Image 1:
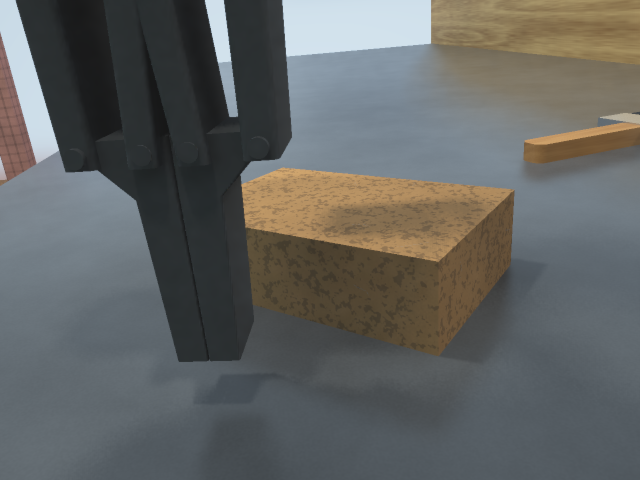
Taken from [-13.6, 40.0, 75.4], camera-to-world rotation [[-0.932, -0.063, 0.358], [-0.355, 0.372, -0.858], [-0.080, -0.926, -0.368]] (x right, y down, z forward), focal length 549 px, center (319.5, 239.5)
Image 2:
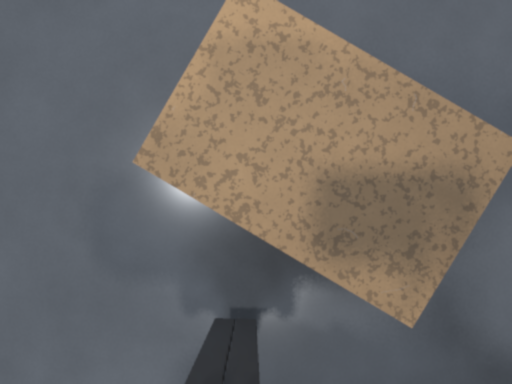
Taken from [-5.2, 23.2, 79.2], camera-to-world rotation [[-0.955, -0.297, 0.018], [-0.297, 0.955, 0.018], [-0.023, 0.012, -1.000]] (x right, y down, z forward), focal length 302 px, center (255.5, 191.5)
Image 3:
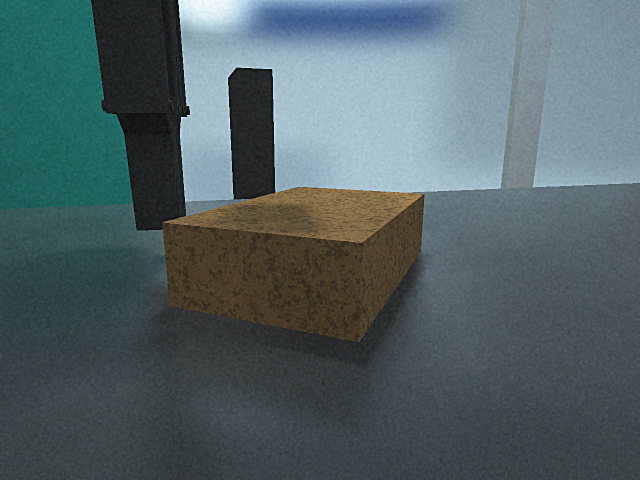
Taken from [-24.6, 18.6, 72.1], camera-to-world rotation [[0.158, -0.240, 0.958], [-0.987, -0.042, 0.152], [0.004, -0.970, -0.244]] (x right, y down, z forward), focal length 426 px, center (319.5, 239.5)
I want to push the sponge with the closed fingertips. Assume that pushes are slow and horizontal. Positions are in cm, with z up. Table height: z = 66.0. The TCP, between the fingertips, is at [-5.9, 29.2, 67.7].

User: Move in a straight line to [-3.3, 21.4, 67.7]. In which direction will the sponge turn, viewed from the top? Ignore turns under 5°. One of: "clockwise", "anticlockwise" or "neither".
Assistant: clockwise

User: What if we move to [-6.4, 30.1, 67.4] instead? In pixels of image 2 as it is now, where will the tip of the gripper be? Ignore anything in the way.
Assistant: [241, 364]

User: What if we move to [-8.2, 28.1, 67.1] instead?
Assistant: [299, 328]

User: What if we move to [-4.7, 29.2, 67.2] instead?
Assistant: [206, 328]
